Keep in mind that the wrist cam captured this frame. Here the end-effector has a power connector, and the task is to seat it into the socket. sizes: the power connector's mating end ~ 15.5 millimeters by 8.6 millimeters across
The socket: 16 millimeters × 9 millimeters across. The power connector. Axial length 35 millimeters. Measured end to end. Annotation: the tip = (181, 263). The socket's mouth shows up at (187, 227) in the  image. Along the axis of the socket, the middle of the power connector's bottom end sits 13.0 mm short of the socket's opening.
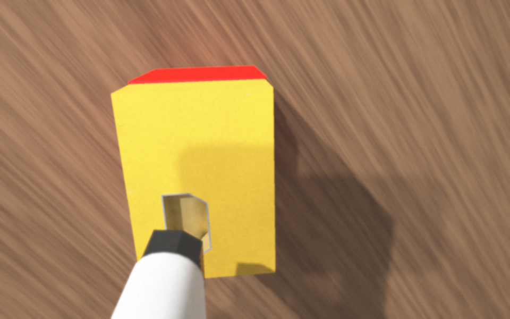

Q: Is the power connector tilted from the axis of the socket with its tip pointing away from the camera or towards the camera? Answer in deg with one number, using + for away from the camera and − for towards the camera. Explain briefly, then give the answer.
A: If it were straight, the power connector would be seen about 35° from end-on
It's seen about 43° from end-on
Its back end leans 43 - 35 = 8° away from the camera, so its tip points towards the camera
So: -8
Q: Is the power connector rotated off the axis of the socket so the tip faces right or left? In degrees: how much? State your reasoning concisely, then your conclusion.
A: Tip at (181, 263)
10 mm back along its center line: (169, 306)
If it were straight, that would be at (174, 300)
The difference has a component of 4.3 px left
At about 6.32 px/mm, that's 4.3 / 6.32 = 0.7 mm
Its back end leans asin(0.7 / 10) = 4° that way, so its tip points right
So: right, 4°
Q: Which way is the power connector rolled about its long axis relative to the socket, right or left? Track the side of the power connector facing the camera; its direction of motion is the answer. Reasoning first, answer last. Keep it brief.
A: Across its tip, its midline runs from (158, 262) to (204, 263)
Matched to the socket, that would run from (158, 263) to (204, 262)
So it's rolled about 2° right
So: right
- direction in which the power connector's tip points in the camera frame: [0.01, -0.44, 0.90]
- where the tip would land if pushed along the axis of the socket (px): (187, 227)
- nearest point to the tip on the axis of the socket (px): (181, 262)
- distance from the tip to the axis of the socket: 0.1 mm
